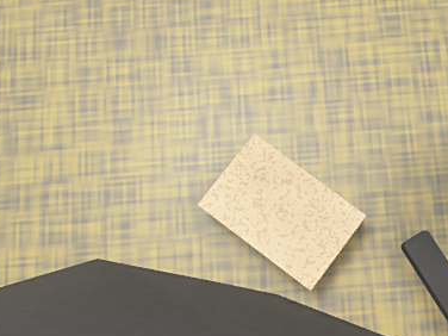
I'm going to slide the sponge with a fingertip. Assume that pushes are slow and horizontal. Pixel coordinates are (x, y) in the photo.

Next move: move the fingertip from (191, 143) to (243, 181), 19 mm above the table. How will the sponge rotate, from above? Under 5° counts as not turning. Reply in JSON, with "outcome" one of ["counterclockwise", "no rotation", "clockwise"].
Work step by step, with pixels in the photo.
In the photo, it goes mostly right.
The center of mass is at (283, 212).
The push's line passes through the center of mass.
Pushing right, through the center of mass, slides it with almost no turn.
Answer: {"outcome": "no rotation"}
